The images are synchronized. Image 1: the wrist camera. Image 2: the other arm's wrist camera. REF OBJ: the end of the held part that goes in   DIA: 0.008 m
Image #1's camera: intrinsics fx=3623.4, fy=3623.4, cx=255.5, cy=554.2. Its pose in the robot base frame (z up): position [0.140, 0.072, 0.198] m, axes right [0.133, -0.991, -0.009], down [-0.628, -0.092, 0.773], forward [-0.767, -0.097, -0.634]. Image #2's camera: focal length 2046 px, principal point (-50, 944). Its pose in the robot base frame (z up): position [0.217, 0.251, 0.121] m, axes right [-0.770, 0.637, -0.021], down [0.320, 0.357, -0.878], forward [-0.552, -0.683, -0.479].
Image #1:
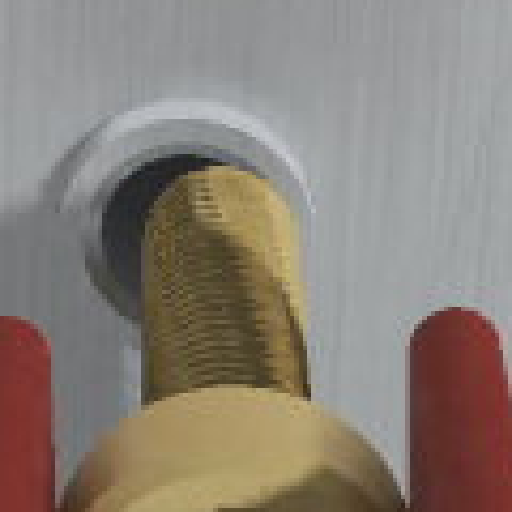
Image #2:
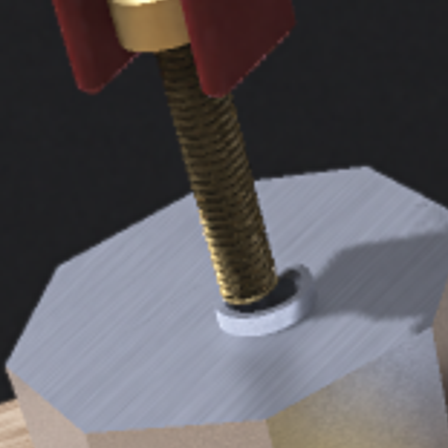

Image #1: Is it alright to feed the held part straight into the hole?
No. Move the held part 1.7 mm to the left. Then push it straight in.
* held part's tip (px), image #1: (219, 236)
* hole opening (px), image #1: (185, 240)
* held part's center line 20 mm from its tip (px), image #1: (225, 387)
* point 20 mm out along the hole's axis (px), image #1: (184, 397)
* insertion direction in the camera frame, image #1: [-0.01, -0.44, 0.90]
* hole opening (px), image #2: (262, 289)
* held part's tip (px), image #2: (250, 288)
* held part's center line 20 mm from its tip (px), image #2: (214, 152)
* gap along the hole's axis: 0.2 mm
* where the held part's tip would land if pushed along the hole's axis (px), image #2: (250, 289)
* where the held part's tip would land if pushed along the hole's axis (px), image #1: (219, 234)
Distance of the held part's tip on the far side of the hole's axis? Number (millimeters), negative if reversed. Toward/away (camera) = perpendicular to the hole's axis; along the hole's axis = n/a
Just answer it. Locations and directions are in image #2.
0.9
